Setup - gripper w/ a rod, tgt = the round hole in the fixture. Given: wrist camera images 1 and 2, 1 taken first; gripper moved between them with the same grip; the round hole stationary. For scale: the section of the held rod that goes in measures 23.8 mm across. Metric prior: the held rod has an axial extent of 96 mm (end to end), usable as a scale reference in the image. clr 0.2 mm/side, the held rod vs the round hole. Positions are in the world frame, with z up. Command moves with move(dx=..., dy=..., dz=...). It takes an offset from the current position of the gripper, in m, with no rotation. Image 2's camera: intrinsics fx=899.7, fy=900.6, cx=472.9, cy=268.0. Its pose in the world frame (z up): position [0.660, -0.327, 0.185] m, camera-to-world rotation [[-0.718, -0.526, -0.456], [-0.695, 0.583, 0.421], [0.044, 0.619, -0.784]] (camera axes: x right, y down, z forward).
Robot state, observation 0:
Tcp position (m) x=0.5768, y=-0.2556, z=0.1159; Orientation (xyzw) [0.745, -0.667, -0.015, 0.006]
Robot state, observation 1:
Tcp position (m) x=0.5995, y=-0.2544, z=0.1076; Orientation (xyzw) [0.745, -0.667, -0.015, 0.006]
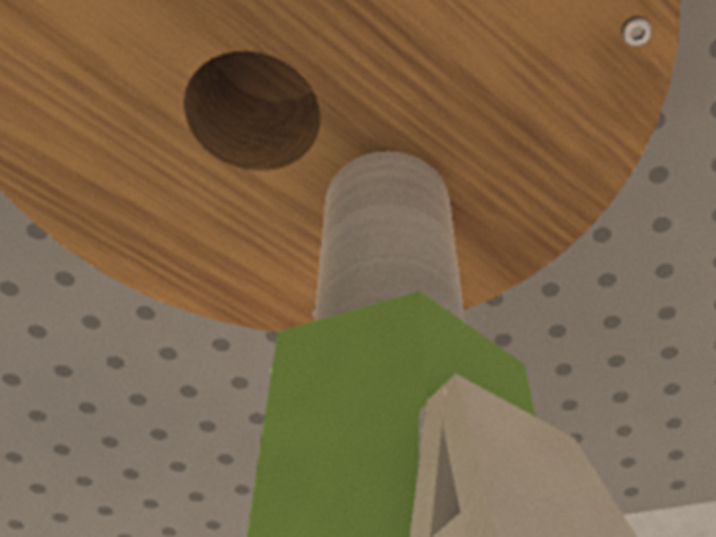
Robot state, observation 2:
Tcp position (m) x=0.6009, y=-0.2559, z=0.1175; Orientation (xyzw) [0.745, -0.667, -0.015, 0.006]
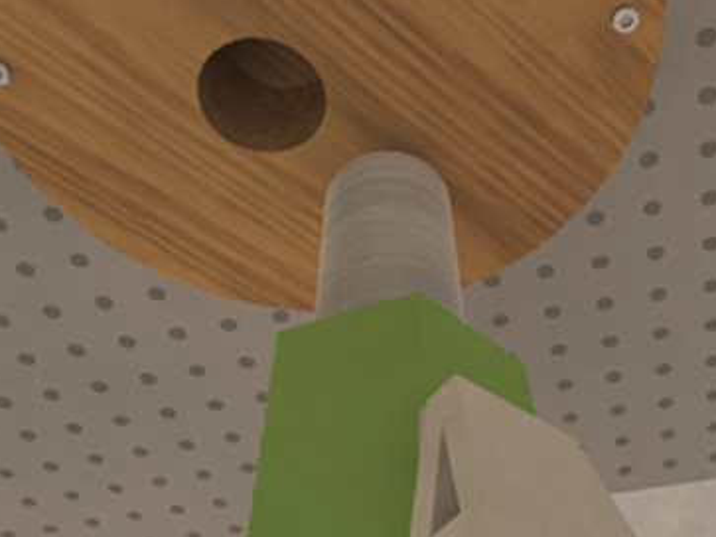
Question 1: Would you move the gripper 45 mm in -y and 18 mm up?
move(dx=0.0000, dy=-0.0450, dz=0.0180)
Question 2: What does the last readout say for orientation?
[0.745, -0.667, -0.015, 0.006]
